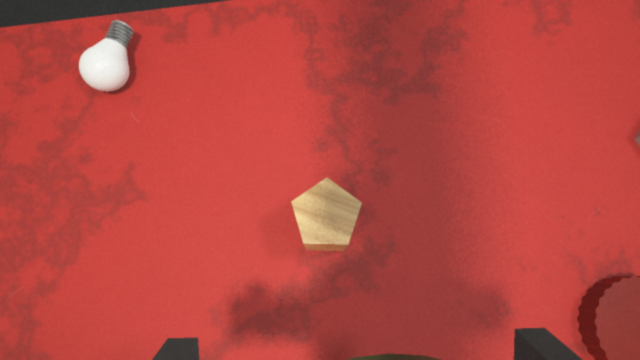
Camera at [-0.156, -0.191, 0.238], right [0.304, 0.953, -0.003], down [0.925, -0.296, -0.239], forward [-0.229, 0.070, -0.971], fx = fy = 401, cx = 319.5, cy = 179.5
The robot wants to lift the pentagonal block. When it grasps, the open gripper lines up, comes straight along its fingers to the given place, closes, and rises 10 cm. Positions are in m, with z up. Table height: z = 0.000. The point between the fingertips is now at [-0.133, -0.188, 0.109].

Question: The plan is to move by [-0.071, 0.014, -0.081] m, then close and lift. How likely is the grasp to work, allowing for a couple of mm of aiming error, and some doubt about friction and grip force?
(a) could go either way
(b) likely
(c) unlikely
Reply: c
